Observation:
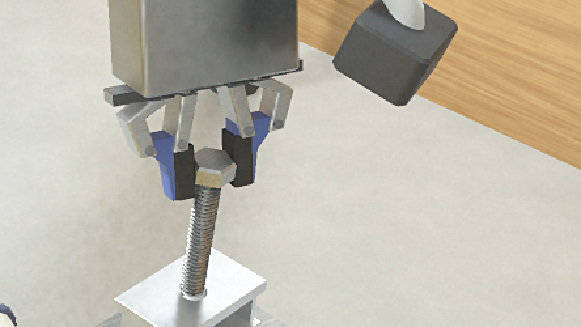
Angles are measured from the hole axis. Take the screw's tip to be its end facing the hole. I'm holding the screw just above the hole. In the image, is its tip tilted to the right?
No
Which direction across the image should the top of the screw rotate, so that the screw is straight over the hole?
Left
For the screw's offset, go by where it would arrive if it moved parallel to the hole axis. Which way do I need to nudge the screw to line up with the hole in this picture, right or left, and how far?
Right, 1 mm
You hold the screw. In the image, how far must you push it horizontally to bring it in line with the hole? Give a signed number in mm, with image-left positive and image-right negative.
-1 mm
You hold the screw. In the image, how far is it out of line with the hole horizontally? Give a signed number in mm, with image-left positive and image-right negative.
+1 mm
